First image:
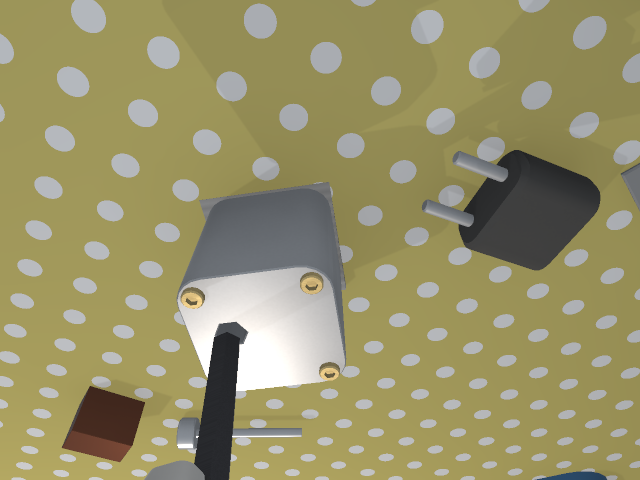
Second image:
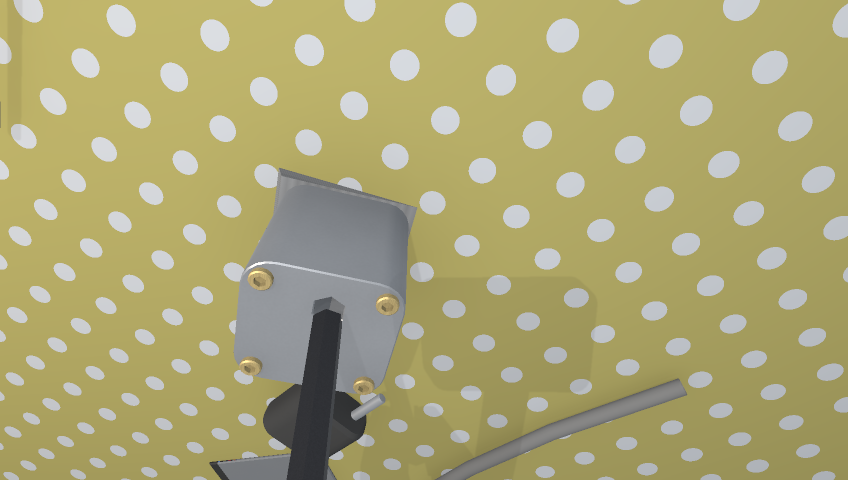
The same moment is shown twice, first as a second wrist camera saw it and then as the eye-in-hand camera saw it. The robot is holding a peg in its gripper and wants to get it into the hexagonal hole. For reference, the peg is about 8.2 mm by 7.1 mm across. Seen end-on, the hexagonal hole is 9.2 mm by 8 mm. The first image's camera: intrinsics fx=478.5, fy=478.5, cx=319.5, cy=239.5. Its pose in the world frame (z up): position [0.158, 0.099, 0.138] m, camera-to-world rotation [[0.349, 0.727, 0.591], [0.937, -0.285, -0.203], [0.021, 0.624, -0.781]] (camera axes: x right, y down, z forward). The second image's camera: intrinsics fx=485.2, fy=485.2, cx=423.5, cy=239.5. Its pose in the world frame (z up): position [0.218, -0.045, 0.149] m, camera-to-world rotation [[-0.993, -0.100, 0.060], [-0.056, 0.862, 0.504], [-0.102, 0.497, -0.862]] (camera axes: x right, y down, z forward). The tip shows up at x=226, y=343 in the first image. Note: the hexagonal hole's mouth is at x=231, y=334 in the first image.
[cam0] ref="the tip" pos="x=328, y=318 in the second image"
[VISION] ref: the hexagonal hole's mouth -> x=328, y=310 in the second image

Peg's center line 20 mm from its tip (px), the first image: x=220, y=396
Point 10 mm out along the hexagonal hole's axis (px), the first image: x=225, y=360
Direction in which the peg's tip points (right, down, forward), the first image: [-0.10, -0.45, 0.89]
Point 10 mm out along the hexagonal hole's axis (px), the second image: x=322, y=336
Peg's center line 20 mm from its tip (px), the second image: x=319, y=383
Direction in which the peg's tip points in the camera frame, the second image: [-0.06, -0.63, 0.78]
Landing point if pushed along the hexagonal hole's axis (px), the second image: x=330, y=309
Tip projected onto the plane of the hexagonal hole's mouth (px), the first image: x=229, y=333
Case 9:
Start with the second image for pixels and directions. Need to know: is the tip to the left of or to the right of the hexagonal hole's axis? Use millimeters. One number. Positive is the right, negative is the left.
0.4
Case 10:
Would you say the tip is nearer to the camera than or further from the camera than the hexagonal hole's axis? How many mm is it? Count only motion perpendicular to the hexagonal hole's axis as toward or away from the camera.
0.6 mm nearer
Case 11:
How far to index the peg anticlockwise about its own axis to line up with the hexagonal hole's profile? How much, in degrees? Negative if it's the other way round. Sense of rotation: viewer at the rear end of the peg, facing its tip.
-15
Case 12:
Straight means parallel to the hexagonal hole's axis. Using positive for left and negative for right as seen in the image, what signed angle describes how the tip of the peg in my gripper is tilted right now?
4°
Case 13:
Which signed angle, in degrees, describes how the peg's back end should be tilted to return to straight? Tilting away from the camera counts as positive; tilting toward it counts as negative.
-6°
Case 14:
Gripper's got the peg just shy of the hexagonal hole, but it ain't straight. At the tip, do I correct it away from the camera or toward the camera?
Away
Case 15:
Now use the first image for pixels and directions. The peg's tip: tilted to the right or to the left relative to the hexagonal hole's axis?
Left
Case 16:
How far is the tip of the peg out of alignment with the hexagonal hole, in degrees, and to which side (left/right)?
4 degrees, left
